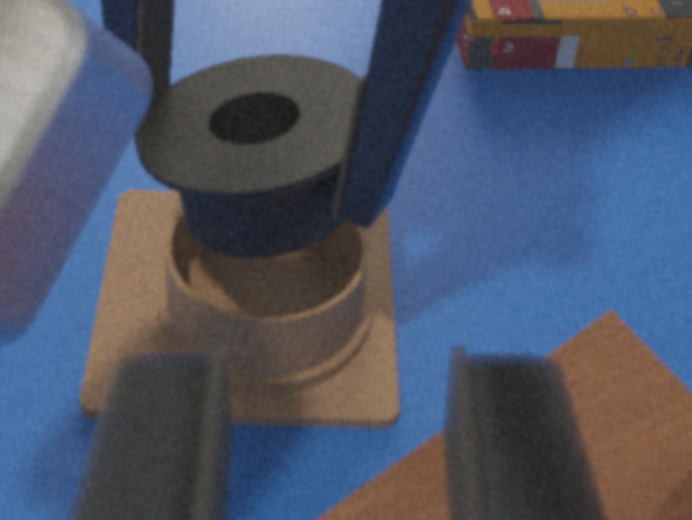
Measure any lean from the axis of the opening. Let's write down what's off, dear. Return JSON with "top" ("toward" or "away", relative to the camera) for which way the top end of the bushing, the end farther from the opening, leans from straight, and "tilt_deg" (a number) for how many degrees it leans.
{"top": "away", "tilt_deg": 5.3}

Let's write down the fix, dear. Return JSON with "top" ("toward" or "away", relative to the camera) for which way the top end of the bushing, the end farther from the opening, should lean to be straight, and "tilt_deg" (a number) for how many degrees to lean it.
{"top": "toward", "tilt_deg": 5.3}

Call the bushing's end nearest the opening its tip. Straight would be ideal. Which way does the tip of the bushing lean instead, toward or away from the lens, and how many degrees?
Toward the lens, 5.3°

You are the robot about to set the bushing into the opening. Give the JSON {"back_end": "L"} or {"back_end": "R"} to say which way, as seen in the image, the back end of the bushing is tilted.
{"back_end": "L"}
